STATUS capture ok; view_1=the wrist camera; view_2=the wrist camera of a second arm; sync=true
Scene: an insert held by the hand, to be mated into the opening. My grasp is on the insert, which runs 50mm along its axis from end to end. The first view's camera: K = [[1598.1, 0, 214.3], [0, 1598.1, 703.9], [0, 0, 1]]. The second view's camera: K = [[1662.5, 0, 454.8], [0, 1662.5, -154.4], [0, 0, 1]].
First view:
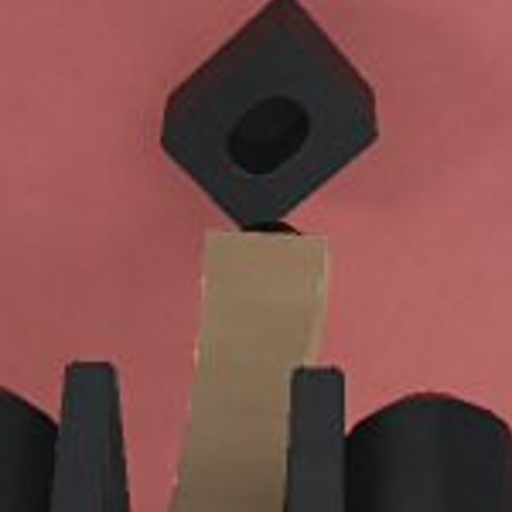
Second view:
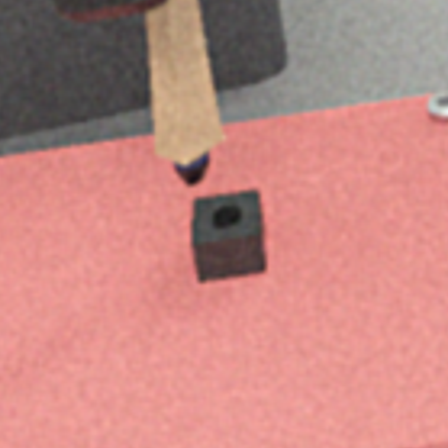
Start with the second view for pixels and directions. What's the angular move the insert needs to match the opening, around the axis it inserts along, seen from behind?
43 degrees counterclockwise
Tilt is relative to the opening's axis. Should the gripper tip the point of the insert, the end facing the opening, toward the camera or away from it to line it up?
Away from it
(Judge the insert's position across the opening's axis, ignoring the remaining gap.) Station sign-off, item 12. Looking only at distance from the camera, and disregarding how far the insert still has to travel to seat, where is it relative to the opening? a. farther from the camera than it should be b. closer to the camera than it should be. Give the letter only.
a
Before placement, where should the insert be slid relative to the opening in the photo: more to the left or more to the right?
It should be slid more to the right.
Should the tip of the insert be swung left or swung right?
It should be swung right.
